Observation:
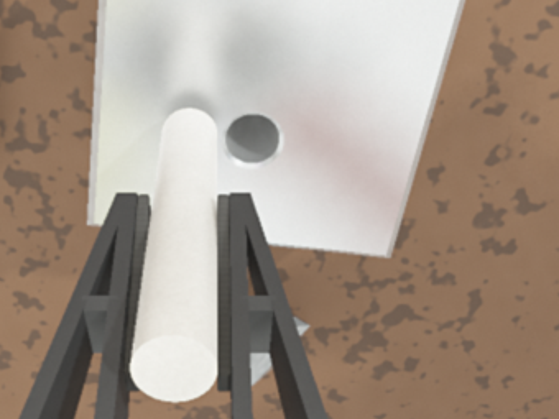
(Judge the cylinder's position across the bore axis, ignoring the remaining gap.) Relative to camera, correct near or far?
Far
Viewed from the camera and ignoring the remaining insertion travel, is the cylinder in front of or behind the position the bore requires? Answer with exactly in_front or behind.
in_front
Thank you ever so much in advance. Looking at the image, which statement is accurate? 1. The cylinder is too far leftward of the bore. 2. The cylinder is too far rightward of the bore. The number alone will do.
1
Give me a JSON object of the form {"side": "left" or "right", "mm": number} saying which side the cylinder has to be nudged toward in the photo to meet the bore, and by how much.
{"side": "right", "mm": 12}
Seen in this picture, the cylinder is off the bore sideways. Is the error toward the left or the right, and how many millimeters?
Toward the left, 12 mm
